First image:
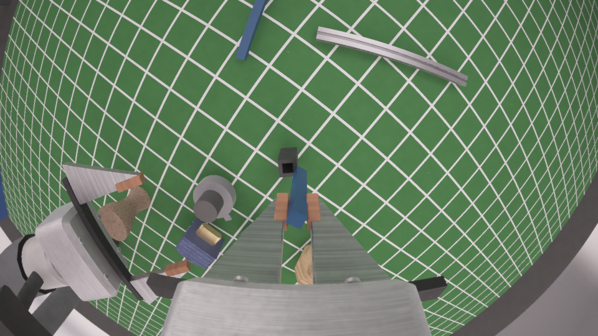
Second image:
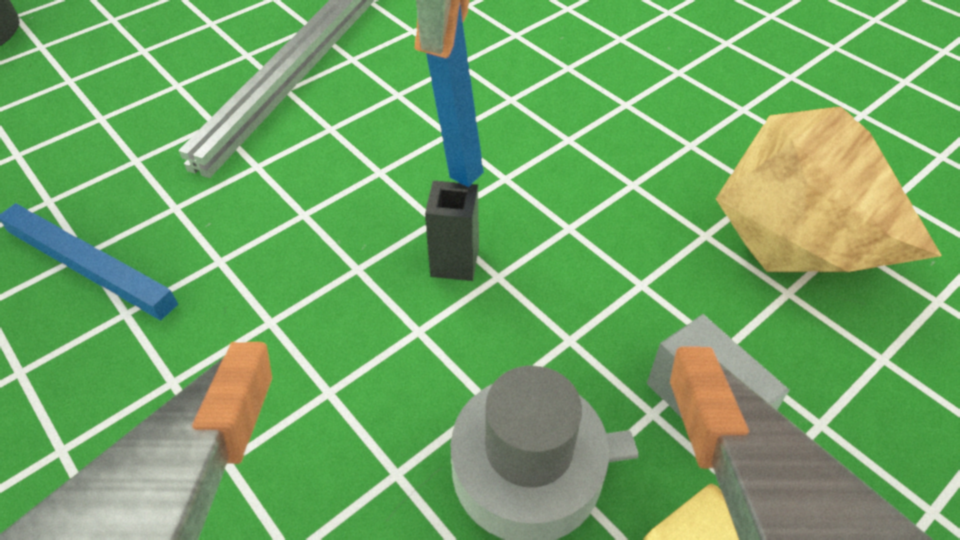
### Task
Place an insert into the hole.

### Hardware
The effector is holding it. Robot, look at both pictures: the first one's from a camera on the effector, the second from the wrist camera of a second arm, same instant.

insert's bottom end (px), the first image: (299, 172)
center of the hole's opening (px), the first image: (287, 168)
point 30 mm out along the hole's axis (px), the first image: (285, 186)
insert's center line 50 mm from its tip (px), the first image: (298, 199)
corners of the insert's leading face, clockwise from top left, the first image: (297, 165), (306, 170), (302, 178), (293, 174)
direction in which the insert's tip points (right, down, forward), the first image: [0.02, -0.28, 0.96]
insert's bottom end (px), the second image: (466, 175)
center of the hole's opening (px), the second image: (452, 198)
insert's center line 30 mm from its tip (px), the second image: (453, 94)
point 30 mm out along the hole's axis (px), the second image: (448, 119)
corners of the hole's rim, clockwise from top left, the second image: (441, 188), (466, 190), (463, 209), (437, 206)
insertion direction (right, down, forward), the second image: [0.01, 0.64, 0.77]
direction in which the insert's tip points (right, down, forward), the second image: [0.11, 0.64, 0.76]
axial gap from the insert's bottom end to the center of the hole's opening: 2 mm
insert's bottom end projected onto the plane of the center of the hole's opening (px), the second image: (466, 179)
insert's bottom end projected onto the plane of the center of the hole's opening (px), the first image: (299, 171)
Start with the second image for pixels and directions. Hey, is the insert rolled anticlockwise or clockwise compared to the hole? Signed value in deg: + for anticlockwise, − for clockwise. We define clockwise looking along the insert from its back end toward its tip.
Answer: -31.4
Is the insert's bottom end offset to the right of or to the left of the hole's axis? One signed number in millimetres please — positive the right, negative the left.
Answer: 5
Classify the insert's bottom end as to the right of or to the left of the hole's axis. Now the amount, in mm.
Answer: right, 5 mm
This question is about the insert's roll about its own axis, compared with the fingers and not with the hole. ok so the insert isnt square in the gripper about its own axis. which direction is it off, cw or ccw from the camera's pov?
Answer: cw
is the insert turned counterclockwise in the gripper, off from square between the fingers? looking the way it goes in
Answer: no
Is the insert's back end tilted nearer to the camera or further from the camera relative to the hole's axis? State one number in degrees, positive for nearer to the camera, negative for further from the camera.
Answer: -0.9
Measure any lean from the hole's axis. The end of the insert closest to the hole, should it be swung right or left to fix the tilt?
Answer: It should be swung left.
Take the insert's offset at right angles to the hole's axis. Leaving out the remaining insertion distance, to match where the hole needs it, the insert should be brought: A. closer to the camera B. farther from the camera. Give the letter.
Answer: A
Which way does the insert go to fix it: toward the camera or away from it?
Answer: Toward the camera, 8 mm.
